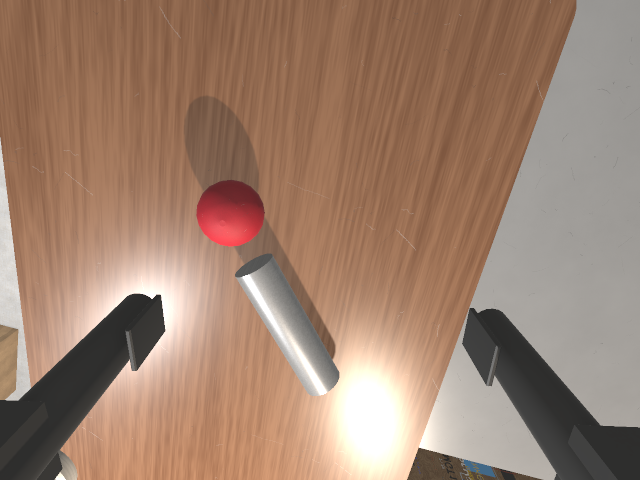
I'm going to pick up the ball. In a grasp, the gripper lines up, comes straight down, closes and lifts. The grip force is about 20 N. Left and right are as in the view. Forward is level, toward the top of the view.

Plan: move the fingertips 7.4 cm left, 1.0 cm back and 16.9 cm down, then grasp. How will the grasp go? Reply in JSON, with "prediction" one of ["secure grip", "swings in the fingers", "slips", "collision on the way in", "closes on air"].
{"prediction": "secure grip"}
